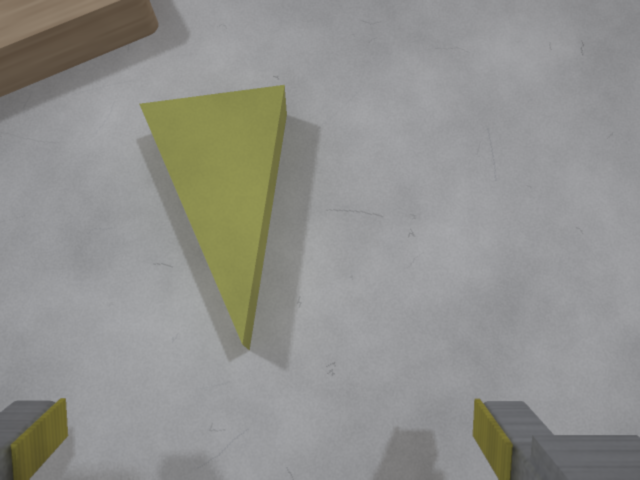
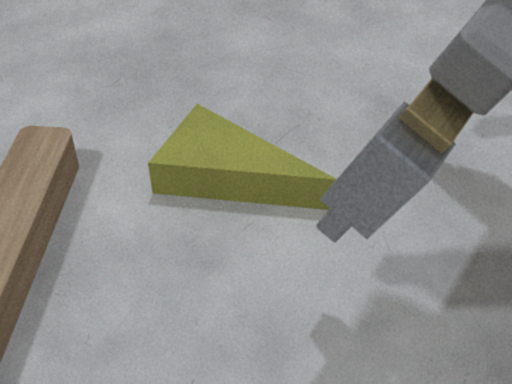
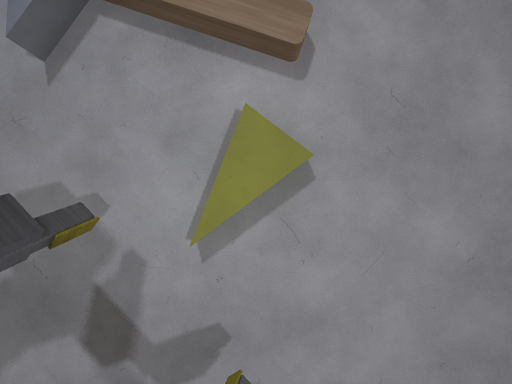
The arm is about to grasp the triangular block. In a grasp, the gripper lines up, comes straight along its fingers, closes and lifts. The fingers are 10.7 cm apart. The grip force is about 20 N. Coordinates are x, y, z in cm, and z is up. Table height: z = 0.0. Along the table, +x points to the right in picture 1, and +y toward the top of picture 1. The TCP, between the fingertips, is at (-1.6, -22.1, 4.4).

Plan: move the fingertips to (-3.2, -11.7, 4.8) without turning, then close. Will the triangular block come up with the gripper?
No.

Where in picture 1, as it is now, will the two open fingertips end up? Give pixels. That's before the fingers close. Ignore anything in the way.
(54, 63) and (396, 67)

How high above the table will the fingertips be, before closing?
4.8 cm

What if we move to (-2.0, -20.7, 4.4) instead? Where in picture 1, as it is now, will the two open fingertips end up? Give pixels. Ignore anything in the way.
(60, 361) and (455, 362)

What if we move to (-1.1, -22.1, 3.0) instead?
(104, 415) and (473, 415)

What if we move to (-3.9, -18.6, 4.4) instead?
(0, 283) and (379, 285)

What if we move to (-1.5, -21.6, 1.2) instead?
(115, 395) and (443, 395)
